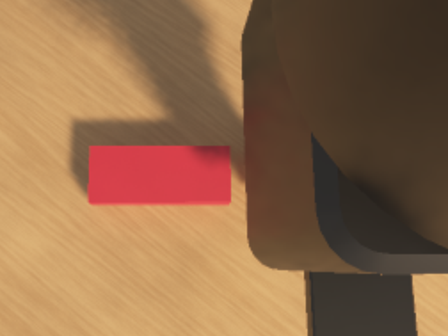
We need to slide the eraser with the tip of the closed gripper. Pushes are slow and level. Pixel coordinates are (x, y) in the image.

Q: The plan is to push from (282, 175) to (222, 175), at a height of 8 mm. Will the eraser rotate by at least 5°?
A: No.

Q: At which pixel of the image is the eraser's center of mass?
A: (160, 176)

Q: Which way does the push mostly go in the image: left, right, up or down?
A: left
